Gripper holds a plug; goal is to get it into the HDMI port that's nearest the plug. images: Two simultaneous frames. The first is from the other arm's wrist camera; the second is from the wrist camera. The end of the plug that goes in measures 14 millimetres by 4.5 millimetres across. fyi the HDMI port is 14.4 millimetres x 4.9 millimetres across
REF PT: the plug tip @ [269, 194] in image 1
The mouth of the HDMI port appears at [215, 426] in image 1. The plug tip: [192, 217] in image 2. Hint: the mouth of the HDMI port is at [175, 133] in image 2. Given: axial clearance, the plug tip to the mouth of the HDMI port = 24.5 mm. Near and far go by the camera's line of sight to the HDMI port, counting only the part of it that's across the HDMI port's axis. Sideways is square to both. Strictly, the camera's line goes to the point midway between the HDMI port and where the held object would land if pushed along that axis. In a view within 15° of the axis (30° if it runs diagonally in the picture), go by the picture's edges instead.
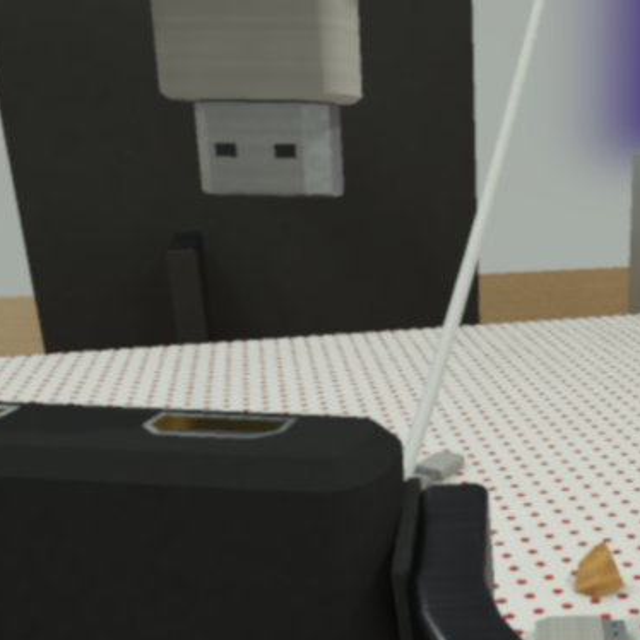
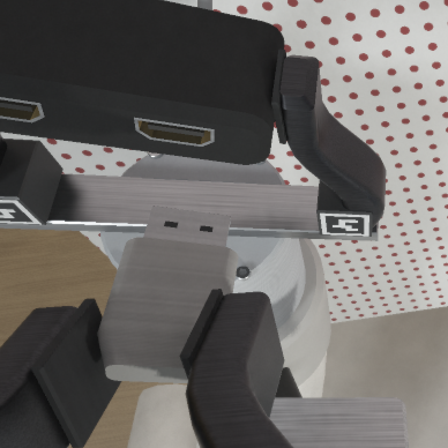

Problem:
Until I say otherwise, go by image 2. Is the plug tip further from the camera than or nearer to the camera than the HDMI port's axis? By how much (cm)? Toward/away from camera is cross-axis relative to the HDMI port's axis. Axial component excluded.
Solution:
Nearer, 0.42 cm

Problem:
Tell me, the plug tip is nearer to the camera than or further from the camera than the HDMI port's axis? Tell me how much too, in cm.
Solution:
Nearer, 0.42 cm

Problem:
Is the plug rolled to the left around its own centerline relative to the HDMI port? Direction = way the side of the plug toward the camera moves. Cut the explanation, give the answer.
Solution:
No

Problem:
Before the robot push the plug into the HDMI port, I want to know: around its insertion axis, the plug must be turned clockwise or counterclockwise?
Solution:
Counterclockwise

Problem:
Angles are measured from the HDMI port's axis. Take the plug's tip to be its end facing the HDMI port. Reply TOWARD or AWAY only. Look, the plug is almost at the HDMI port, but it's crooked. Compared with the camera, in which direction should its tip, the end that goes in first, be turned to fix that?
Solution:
TOWARD

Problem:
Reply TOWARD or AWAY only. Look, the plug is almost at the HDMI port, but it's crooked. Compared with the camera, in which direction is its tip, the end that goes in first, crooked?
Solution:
AWAY

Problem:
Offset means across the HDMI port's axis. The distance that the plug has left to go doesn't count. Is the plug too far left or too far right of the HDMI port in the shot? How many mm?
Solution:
Right, 6.8 mm

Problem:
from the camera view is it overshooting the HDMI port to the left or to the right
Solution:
to the right
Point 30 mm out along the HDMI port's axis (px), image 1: [176, 138]
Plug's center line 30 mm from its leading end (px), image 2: [161, 351]
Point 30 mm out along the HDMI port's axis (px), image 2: [145, 244]
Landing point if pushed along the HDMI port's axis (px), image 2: [211, 129]
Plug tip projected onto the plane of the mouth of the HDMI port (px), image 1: [292, 419]
